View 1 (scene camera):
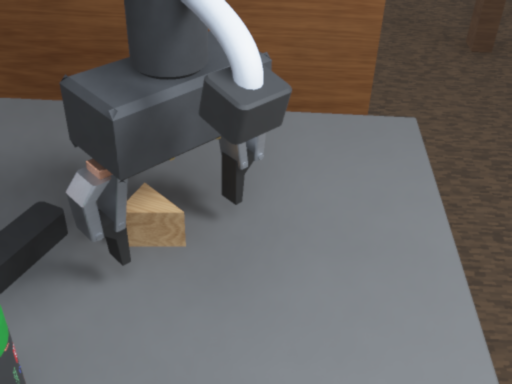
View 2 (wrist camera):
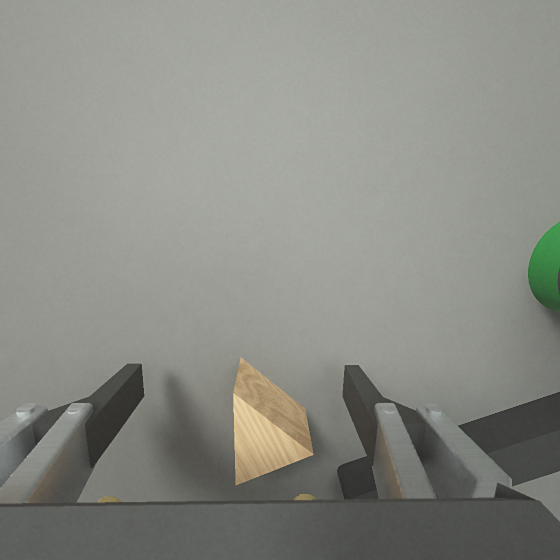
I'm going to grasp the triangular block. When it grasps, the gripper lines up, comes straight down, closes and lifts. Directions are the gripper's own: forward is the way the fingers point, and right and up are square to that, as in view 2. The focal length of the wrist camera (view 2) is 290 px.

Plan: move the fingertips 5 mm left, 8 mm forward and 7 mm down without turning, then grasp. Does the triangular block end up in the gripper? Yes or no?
Yes
